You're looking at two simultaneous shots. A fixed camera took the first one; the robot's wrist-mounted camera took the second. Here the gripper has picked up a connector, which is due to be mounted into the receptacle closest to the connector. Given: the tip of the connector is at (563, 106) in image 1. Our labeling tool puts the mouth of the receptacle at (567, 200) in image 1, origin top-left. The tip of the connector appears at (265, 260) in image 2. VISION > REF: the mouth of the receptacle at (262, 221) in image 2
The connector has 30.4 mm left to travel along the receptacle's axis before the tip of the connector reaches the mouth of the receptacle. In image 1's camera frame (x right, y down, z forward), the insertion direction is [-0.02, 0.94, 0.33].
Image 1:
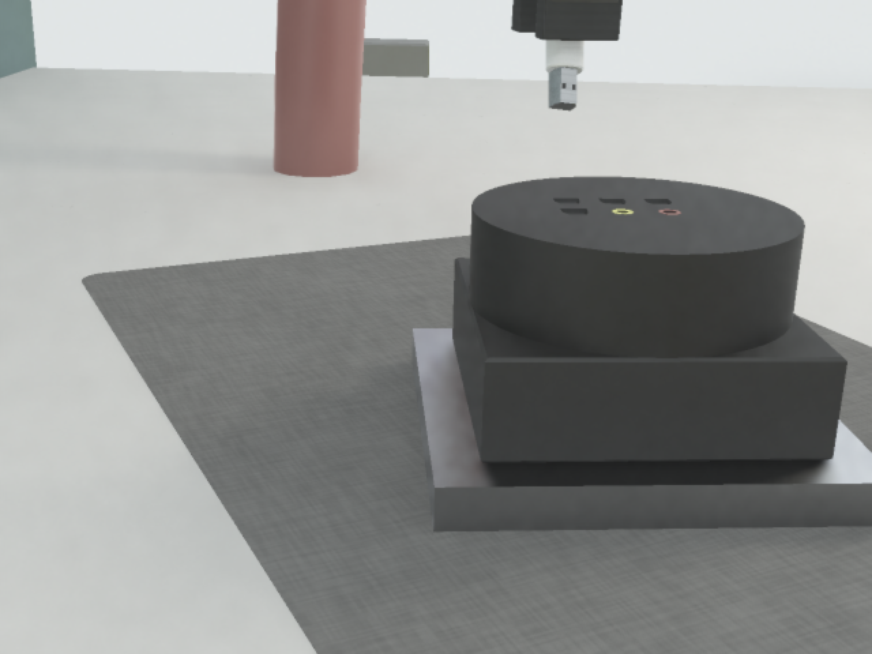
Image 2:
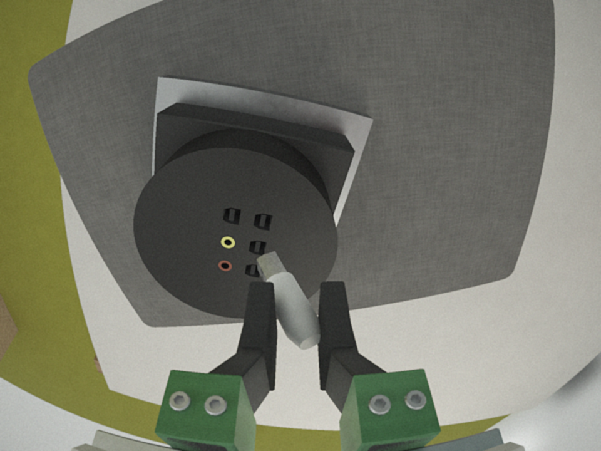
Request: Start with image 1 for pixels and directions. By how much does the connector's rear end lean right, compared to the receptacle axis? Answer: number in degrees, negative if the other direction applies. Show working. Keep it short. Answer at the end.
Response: Tip at (563, 106)
20 mm back along its center line: (564, 47)
If it were straight, that would be at (567, 43)
The difference has a component of 2.7 px left
At about 3.12 px/mm, that's 2.7 / 3.12 = 0.9 mm
Its rear end leans asin(0.9 / 20) = 3° that way, so its tip points right
So: -3

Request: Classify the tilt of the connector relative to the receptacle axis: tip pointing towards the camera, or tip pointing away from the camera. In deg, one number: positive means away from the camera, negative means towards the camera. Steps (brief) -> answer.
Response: If it were straight, the connector would be seen about 82° from end-on
It's seen about 107° from end-on
Its rear end leans 107 - 82 = 25° away from the camera, so its tip points towards the camera
So: -25

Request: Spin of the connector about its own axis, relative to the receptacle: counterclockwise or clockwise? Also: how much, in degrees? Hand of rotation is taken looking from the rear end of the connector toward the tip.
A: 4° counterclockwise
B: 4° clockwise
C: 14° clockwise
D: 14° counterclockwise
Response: D

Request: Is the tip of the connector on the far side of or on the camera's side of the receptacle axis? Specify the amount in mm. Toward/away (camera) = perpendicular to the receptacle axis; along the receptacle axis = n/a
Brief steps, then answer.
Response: Image 1: tip at (563, 106), receptacle at (567, 200)
Image 2: tip at (265, 260), receptacle at (262, 221)
Let g be the gap along the axis, d the offset away from image 1's camera, and s the offset to the right in image 1
s ≈ -2.9 mm
In image 1 it looks 30.2 mm out along the axis: 0.98 g + 0.22 d = 30.2
In image 2 it looks 3.0 mm across the axis (right is positive): 0.97 d - 0.24 s = 3.0
Solving: g = 30.3 mm, d = 2.4 mm
So: 2.4 mm to the far side

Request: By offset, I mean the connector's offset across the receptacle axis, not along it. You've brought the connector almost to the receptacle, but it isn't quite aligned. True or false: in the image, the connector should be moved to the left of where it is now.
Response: False

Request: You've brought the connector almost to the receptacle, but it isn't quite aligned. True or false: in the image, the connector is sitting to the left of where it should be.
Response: True
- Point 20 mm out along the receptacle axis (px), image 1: (571, 140)
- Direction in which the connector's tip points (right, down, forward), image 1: [-0.03, 0.99, -0.10]
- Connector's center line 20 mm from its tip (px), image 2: (287, 300)
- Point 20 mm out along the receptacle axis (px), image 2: (259, 247)
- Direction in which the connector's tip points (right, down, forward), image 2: [-0.43, -0.60, 0.68]
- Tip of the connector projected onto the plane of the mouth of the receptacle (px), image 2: (269, 218)
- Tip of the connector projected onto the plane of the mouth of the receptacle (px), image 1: (558, 198)

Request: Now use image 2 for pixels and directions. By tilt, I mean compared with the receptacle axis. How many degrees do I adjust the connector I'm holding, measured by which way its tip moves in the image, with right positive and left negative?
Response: 25°

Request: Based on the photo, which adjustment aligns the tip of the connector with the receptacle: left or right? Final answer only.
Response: Left

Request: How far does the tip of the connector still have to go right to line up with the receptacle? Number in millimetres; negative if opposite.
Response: -3.1

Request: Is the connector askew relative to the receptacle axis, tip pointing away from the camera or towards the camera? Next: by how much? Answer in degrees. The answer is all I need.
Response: 4° towards

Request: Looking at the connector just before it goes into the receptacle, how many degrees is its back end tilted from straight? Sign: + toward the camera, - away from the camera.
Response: -4°
